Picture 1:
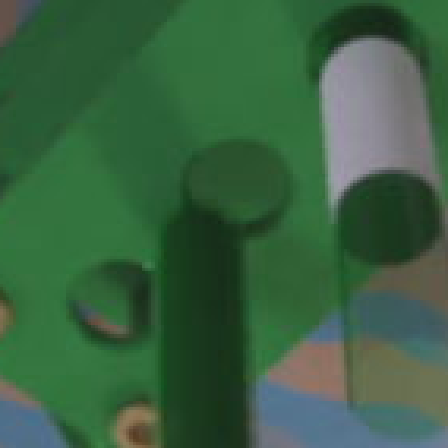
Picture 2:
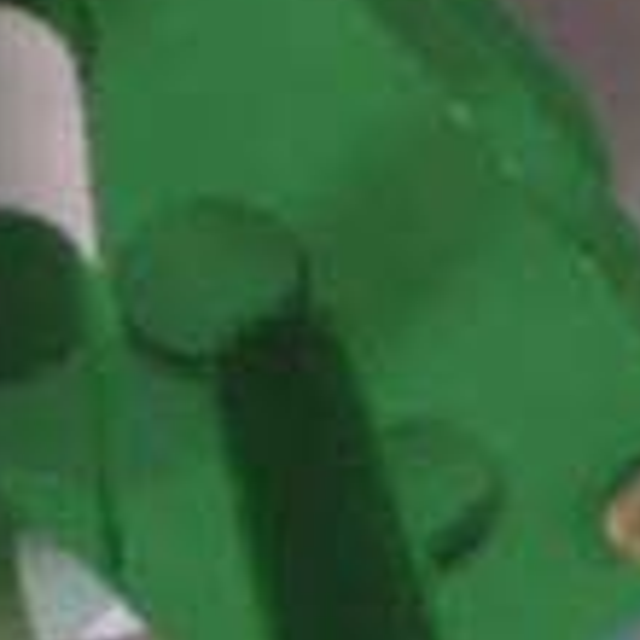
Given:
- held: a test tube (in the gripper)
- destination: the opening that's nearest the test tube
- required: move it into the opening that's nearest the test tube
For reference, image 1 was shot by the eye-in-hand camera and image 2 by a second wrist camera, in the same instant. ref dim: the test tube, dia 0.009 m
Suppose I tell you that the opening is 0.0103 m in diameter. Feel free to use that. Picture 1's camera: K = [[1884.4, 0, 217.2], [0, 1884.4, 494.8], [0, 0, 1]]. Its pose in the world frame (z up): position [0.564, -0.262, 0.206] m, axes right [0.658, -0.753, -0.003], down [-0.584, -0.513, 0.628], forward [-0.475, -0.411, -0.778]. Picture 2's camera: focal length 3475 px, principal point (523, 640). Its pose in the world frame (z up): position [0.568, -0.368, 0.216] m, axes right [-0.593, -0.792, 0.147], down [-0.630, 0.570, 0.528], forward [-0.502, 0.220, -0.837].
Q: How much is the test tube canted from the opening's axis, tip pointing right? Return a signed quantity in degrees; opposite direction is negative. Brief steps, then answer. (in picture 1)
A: Tip at (199, 234)
30 mm back along its center line: (205, 422)
If it were straight, that would be at (195, 416)
The difference has a component of 9.6 px right
At about 11.64 px/mm, that's 9.6 / 11.64 = 0.8 mm
Its tail end leans asin(0.8 / 30) = 2° that way, so its tip points left
Answer: -2
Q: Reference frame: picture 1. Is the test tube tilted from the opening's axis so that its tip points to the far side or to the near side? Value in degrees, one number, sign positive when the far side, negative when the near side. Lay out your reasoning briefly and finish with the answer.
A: If it were straight, the test tube would be seen about 31° from end-on
It's seen about 32° from end-on
Its tail end leans 32 - 31 = 1° to the far side, so its tip points to the near side
Answer: -1
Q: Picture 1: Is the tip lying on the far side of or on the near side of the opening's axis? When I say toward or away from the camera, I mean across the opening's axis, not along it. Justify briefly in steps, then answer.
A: Picture 1: tip at (199, 234), opening at (238, 189)
Picture 2: tip at (282, 365), opening at (207, 289)
Let g be the gap along the axis, d the offset away from picture 1's camera, and s the offset to the right in picture 1
s ≈ -3.8 mm
In picture 1 it looks 4.3 mm out along the axis: 0.5 g + 0.87 d + 0.02 s = 4.3
In picture 2 it looks 3.4 mm across the axis (right is positive): 0.95 d + 0.3 s = 3.4
Solving: g = 0.4 mm, d = 4.8 mm
Answer: Far side
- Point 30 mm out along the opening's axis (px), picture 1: (240, 368)
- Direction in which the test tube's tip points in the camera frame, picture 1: [-0.02, -0.65, 0.76]
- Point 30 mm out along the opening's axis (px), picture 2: (252, 573)
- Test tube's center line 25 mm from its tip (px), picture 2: (342, 590)
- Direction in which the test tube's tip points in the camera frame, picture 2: [-0.18, -0.51, 0.84]
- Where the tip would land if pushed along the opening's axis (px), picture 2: (282, 363)
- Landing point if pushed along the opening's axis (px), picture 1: (199, 232)
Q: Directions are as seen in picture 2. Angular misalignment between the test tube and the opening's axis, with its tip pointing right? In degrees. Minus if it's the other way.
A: -2
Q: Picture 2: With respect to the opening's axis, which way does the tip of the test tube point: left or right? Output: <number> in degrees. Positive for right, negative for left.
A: -2
